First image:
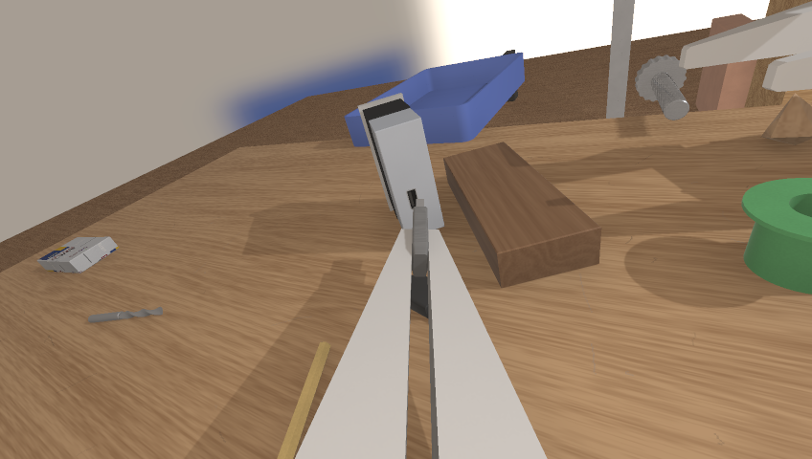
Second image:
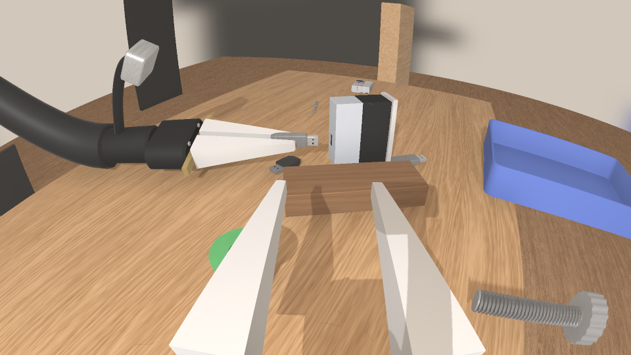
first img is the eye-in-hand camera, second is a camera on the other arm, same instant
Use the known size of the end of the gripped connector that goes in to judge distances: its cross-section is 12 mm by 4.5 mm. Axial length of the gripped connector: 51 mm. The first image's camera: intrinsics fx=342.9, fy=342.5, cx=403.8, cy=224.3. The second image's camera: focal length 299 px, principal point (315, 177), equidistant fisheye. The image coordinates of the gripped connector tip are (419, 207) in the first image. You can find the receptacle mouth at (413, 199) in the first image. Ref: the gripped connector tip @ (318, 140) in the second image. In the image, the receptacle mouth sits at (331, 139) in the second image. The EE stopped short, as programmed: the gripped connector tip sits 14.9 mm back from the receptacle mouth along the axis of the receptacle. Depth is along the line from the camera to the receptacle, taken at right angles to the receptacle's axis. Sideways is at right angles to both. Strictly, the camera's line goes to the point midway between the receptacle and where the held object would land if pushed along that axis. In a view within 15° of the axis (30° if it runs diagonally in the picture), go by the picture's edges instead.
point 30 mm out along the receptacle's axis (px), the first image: (425, 222)
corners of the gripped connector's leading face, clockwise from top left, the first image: (416, 198), (424, 198), (423, 217), (415, 216)
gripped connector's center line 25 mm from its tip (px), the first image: (419, 232)
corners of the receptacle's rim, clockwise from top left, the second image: (330, 133), (332, 135), (331, 145), (330, 144)
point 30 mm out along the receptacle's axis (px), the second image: (304, 142)
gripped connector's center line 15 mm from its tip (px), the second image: (304, 140)
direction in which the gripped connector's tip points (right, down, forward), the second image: [1.00, 0.01, -0.02]
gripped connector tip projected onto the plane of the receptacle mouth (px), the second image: (331, 139)
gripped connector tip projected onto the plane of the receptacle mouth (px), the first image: (413, 197)
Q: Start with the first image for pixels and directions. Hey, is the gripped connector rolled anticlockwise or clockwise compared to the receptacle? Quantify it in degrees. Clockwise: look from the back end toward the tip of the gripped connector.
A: 14° clockwise
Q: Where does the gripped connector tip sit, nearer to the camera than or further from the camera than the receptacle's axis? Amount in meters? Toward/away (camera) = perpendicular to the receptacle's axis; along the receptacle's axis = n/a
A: 0.001 m nearer
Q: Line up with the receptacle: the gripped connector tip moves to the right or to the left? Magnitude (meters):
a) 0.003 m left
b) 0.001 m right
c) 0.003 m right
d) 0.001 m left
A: d
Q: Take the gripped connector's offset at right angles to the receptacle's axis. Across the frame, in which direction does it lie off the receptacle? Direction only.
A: right
